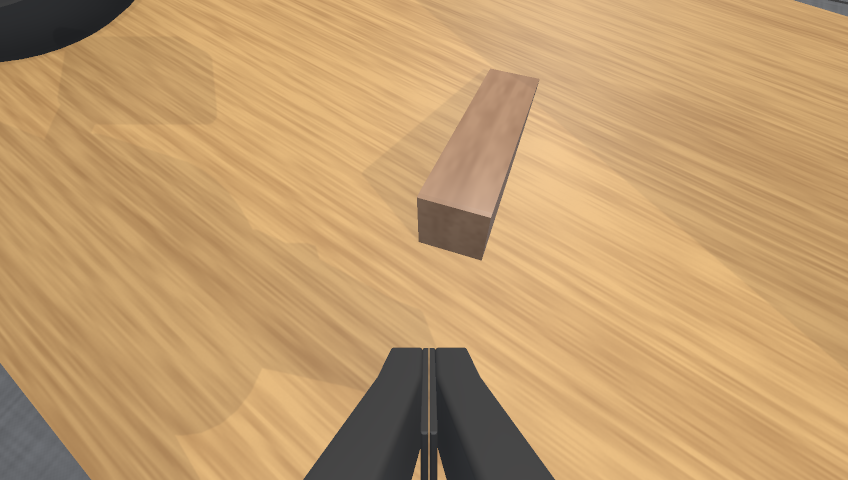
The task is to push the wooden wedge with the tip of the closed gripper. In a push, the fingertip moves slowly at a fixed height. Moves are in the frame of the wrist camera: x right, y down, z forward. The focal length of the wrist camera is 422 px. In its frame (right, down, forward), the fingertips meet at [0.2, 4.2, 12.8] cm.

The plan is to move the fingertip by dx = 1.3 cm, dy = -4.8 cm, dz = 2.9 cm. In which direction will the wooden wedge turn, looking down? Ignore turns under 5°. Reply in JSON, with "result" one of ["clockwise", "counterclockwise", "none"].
{"result": "none"}
